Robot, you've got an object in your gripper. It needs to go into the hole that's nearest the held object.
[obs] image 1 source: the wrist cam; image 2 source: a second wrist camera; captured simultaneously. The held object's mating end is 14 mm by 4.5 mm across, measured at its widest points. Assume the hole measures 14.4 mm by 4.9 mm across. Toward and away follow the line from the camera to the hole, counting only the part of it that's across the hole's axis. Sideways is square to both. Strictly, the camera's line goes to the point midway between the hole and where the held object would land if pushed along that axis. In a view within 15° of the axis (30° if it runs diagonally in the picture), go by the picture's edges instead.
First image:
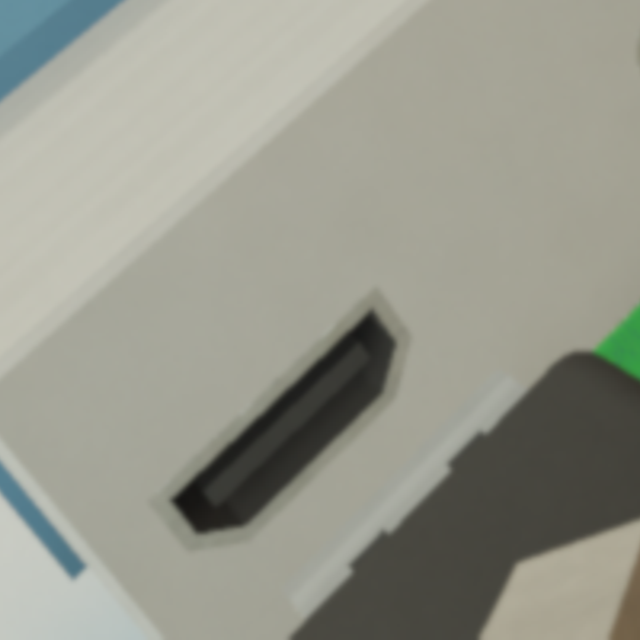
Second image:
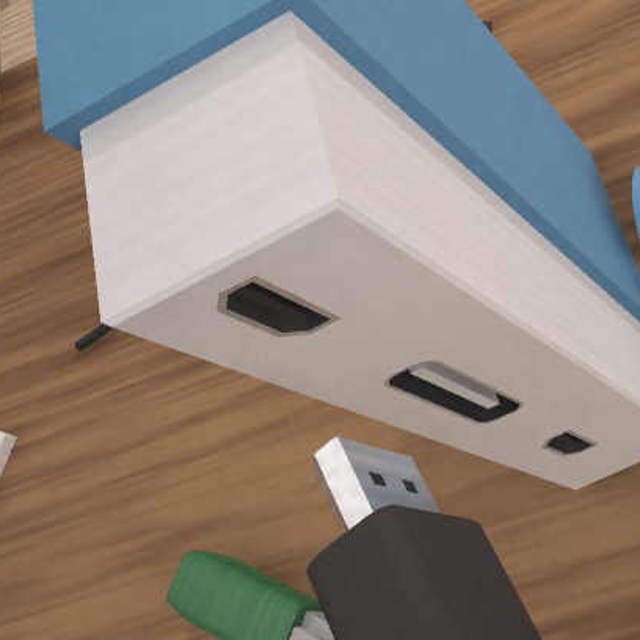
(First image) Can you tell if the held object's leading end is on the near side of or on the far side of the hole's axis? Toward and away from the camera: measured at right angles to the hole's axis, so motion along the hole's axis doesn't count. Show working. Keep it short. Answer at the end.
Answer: The first image: leading end at [416, 507], hole at [294, 429]
The second image: leading end at [357, 459], hole at [274, 311]
Let g be the gap along the axis, d the offset away from the first image's camera, and s the offset to the right in the first image
s ≈ 1.8 mm
In the first image it looks 6.9 mm out along the axis: 0.59 g + 0.81 d - 0.01 s = 6.9
In the second image it looks 15.7 mm out along the axis: 0.89 g + 0.26 d + 0.37 s = 15.7
Solving: g = 18.3 mm, d = -4.8 mm
=> Near side

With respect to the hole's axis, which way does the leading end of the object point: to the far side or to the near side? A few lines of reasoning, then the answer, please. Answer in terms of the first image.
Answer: If it were straight, the object would be seen about 39° from end-on
It's seen about 27° from end-on
Its tail end leans 39 - 27 = 12° to the near side, so its leading end points to the far side
=> Far side
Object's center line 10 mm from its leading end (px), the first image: [490, 575]
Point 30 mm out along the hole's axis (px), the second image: [335, 602]
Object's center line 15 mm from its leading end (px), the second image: [425, 601]
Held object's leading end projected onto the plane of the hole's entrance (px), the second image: [319, 295]
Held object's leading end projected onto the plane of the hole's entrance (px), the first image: [272, 355]

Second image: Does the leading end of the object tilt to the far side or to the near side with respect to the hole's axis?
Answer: Far side

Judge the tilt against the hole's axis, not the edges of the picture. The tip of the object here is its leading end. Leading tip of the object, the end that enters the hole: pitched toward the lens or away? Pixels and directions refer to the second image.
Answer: Away
